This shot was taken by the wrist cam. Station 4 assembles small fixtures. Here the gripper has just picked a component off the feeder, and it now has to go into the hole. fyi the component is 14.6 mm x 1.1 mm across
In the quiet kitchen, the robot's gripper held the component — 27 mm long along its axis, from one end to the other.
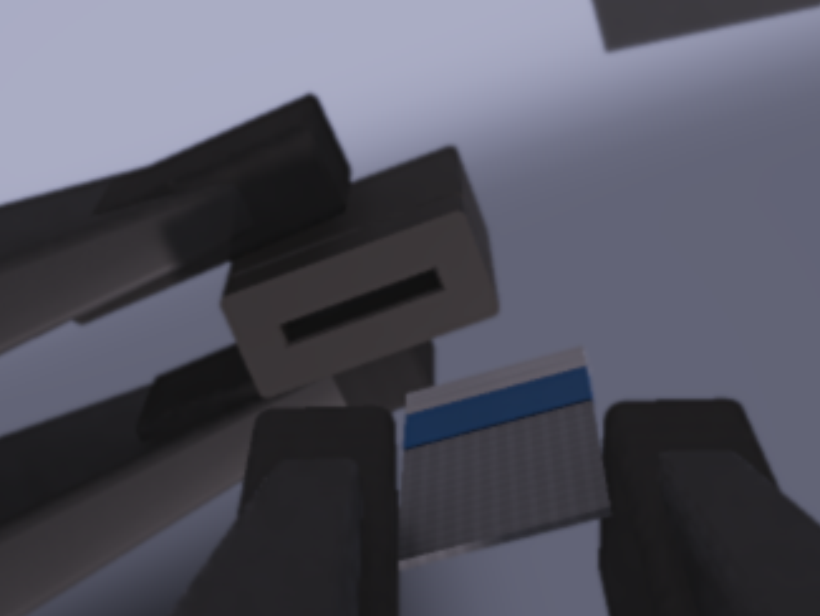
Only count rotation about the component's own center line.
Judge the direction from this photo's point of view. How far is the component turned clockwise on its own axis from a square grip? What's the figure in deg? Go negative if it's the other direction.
-16

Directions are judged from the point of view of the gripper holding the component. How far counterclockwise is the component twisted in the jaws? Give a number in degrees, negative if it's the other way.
16
